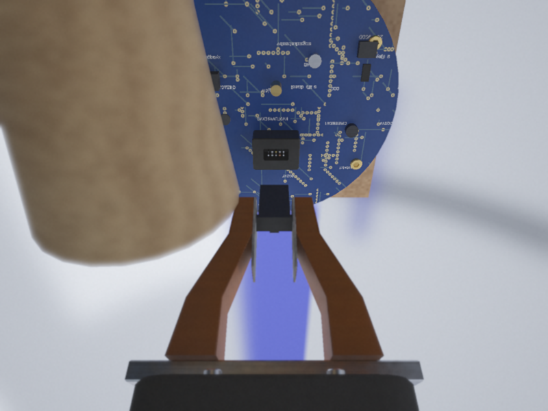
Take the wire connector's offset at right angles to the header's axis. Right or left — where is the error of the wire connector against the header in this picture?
Left
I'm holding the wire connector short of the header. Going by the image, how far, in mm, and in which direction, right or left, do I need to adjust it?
0.9 mm, right
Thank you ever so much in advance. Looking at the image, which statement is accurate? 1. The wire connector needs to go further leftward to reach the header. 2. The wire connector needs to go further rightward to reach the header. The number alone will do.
2
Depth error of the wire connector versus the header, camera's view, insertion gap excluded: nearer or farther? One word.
farther
